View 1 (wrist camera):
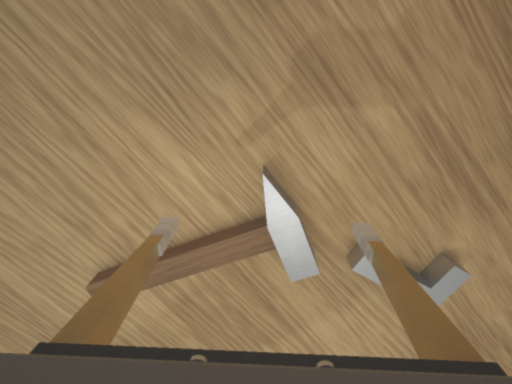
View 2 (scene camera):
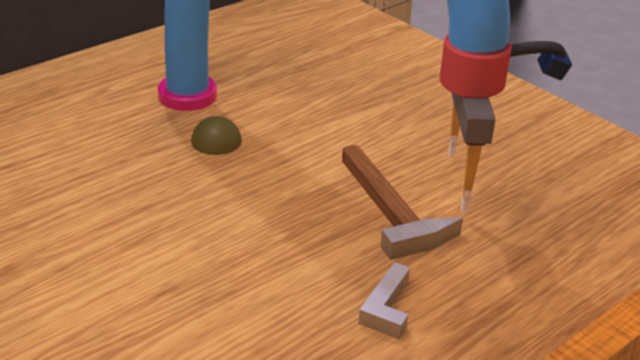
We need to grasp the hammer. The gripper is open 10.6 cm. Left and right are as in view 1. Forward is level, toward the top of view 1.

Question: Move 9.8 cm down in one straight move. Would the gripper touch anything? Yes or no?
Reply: Yes

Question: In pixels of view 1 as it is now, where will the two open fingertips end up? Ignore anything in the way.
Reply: [209, 172] and [323, 175]

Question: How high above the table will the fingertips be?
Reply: -1.5 cm

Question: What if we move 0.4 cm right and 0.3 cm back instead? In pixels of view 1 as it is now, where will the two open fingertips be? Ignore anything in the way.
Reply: [185, 227] and [358, 232]

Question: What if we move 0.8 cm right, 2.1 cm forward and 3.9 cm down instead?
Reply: [203, 170] and [352, 174]

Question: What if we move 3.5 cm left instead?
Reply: [123, 221] and [294, 226]

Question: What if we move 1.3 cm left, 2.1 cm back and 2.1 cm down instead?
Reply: [171, 234] and [321, 238]

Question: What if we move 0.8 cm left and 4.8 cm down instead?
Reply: [186, 193] and [324, 196]

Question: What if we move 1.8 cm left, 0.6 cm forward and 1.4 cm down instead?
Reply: [157, 202] and [319, 207]

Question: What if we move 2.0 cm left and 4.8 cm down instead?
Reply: [171, 192] and [308, 195]

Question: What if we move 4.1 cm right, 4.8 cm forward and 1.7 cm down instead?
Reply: [245, 140] and [424, 143]
